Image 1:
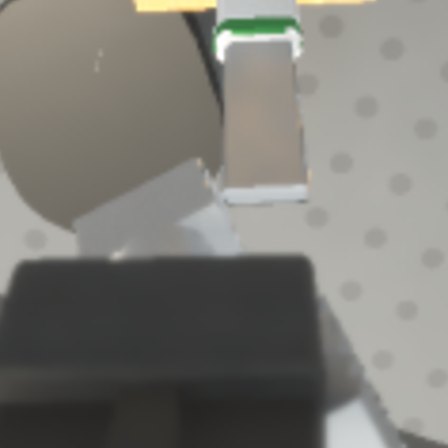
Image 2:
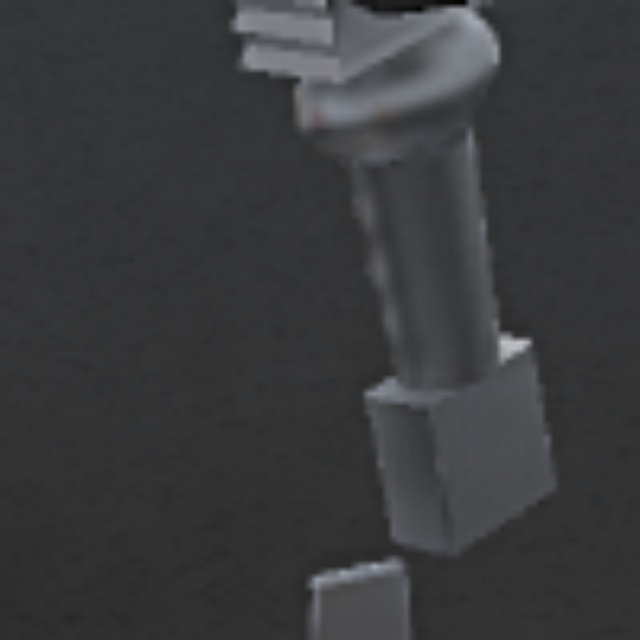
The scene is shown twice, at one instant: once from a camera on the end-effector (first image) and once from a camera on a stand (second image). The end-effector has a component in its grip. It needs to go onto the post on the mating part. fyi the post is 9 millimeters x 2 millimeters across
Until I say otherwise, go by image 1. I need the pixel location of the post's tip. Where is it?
(266, 197)
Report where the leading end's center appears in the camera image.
(151, 216)
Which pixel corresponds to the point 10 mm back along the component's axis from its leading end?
(161, 253)
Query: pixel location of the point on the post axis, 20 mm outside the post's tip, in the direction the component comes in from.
(270, 283)
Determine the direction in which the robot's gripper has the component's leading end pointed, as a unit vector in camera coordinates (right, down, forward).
[-0.13, -0.22, 0.97]
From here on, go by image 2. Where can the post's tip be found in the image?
(357, 569)
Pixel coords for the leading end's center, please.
(475, 517)
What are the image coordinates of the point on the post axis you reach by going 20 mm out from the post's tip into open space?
(343, 344)
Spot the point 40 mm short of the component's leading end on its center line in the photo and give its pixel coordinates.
(397, 83)
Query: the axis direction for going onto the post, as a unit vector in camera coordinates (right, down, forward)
[0.08, 0.98, 0.20]
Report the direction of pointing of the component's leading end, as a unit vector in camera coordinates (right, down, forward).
[0.20, 0.94, 0.28]
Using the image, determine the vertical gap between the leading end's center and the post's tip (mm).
2 mm
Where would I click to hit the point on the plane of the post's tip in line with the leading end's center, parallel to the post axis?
(477, 544)
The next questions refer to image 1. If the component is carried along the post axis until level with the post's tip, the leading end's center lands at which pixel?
(152, 207)
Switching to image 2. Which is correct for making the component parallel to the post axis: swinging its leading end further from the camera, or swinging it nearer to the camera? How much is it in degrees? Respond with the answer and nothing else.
nearer, 6 deg
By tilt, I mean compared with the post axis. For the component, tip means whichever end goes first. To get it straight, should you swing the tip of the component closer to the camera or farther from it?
closer
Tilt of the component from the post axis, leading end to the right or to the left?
right
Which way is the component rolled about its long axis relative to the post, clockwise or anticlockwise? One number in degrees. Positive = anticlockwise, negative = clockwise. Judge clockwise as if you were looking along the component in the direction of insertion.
24
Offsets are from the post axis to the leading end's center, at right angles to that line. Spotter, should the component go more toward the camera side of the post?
Yes
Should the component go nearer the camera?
Yes
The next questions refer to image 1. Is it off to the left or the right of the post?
left
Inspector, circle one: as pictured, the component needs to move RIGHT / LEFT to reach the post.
Right
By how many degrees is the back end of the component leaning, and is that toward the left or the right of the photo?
8°, toward the right.
